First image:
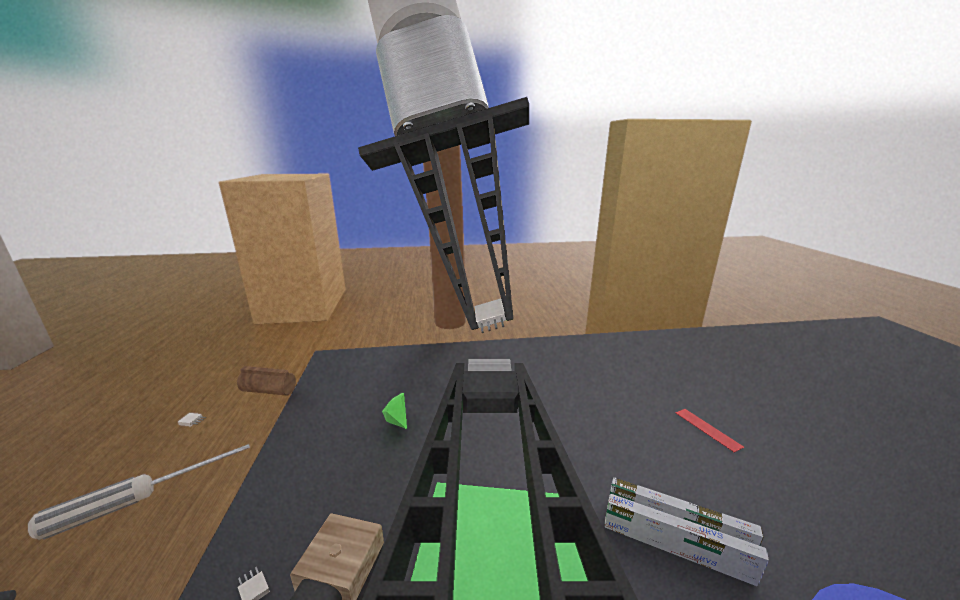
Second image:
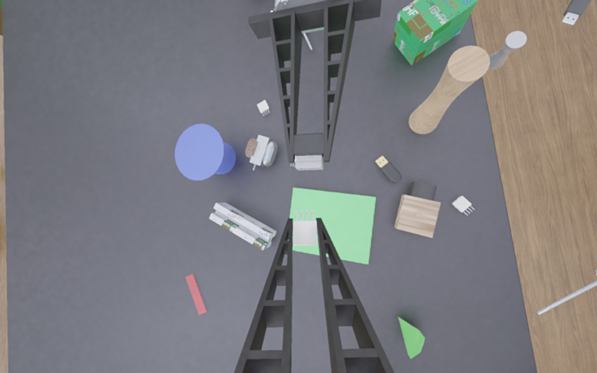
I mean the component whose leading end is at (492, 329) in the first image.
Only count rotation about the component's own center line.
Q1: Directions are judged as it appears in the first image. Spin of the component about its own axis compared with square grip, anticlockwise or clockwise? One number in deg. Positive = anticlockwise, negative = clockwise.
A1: 2

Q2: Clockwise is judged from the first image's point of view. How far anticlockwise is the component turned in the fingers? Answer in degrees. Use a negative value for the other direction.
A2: 2

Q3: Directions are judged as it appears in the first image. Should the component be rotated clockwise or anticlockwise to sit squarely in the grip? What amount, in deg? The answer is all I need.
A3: 2° clockwise
